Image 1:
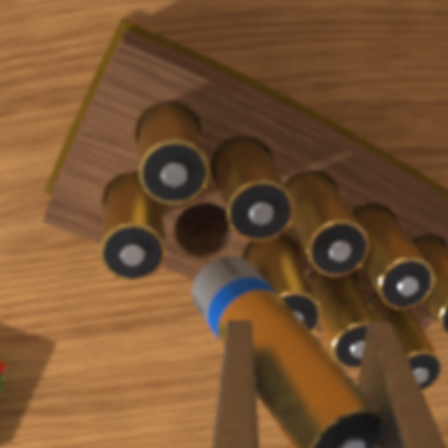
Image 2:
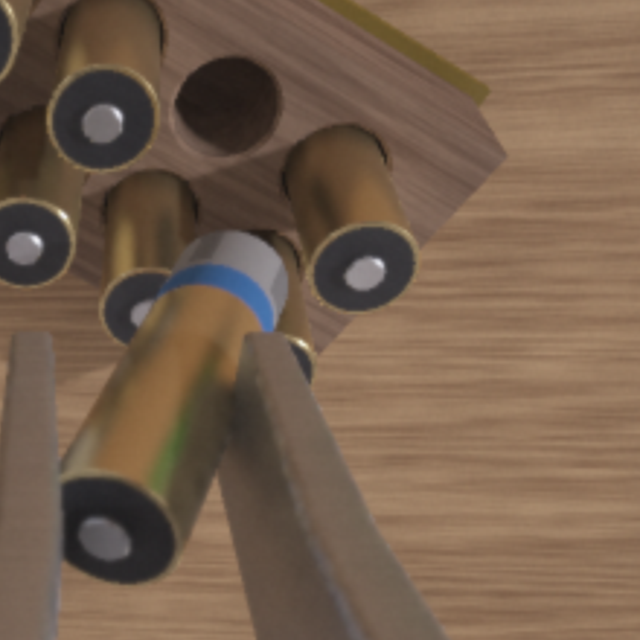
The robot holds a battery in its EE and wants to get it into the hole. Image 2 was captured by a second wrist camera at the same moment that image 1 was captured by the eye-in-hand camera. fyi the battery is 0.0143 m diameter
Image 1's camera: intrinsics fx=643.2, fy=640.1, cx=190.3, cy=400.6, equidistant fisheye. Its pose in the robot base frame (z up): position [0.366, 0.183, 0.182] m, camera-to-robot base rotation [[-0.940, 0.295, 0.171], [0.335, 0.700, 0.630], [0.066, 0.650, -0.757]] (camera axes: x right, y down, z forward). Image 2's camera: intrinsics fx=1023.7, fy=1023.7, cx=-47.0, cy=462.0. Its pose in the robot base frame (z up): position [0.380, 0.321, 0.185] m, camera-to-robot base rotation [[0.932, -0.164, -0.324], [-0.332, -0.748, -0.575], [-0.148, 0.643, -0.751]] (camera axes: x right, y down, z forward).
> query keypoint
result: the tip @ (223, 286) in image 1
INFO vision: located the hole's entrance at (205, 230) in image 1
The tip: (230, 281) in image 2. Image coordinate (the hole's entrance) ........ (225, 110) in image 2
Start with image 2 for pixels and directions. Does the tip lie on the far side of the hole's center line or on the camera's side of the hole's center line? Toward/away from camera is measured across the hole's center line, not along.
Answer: far side
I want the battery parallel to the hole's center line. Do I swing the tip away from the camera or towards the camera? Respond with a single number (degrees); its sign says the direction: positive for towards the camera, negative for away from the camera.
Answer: 5
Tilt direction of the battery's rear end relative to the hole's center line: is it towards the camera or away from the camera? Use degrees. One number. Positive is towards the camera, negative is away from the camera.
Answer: 5
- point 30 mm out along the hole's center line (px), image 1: (216, 286)
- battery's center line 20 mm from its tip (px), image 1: (265, 338)
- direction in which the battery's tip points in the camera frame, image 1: [-0.34, -0.61, 0.71]
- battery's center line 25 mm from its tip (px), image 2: (178, 388)
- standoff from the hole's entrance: 40.5 mm
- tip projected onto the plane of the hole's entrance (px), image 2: (216, 149)
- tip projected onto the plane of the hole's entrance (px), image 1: (206, 208)
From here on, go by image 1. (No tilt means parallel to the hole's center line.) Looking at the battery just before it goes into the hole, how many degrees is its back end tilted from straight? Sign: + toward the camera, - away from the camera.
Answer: -3°
